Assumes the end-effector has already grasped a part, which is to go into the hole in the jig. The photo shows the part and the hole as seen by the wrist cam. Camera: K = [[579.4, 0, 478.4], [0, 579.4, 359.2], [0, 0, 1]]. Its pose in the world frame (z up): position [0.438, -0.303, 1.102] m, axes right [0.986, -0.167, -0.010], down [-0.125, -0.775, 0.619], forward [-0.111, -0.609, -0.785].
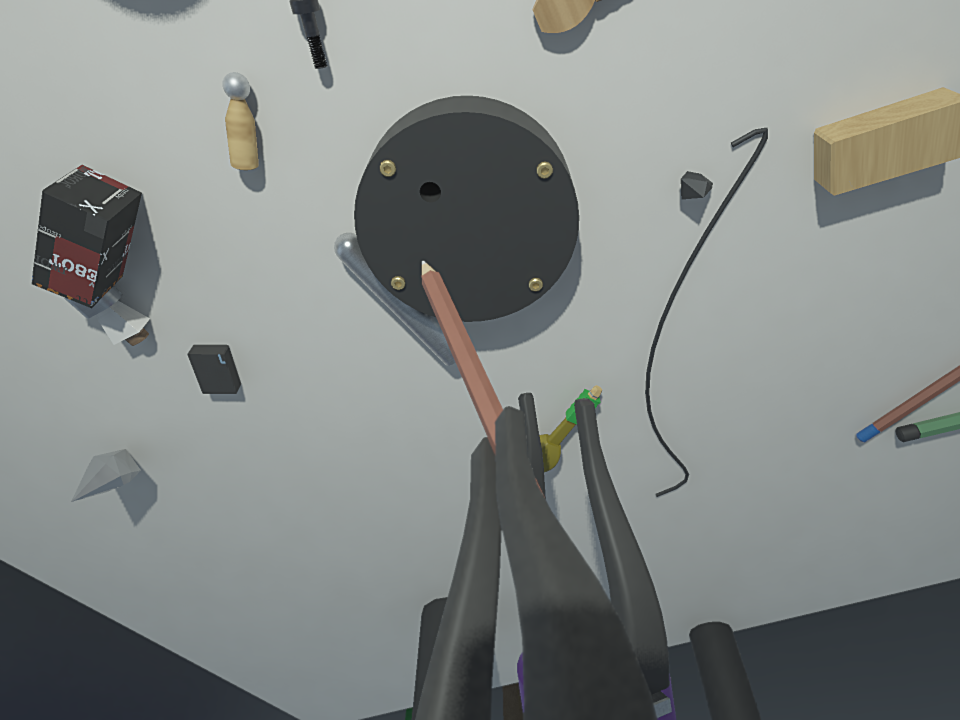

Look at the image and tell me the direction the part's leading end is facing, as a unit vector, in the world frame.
[-0.30, 0.17, -0.94]
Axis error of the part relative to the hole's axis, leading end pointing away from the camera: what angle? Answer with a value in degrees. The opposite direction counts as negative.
-3
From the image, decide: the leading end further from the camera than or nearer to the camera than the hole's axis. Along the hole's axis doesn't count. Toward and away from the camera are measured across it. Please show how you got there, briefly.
Leading end at (423, 261), hole at (430, 192)
Gap along the axis ≈ 58.5 mm
Pushed straight in, it lands at (434, 199)
Its miss has a component of 6.3 px further from the camera
Scale that way ≈ 2.09 px/mm
Offset = 6.3 / 2.09 = 3.0 mm
=> Further
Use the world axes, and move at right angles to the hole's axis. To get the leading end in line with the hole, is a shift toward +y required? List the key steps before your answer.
Move to the right ≈ -2.3 mm, along [0.92, -0.38, 0.00]
Move further from the camera ≈ -3.0 mm, along [-0.38, -0.92, 0.00]
y: -2.3 × -0.38 + -3.0 × -0.92 = 3.6 mm
=> Yes
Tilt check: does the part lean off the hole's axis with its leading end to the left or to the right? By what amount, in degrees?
Left, 20°
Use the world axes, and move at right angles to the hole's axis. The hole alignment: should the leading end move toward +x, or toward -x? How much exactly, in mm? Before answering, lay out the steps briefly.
Move to the right ≈ -2.3 mm, along [0.92, -0.38, 0.00]
Move further from the camera ≈ -3.0 mm, along [-0.38, -0.92, 0.00]
x: -2.3 × 0.92 + -3.0 × -0.38 = -1.0 mm
=> -x, 1.0 mm
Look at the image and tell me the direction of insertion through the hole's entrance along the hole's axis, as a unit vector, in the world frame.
[0.00, 0.00, -1.00]
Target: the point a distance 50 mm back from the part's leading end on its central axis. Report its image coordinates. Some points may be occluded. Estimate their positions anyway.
(462, 350)
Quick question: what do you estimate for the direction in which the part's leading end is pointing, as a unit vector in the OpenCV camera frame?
[-0.32, -0.68, 0.66]
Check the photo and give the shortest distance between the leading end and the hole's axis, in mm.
3.7 mm
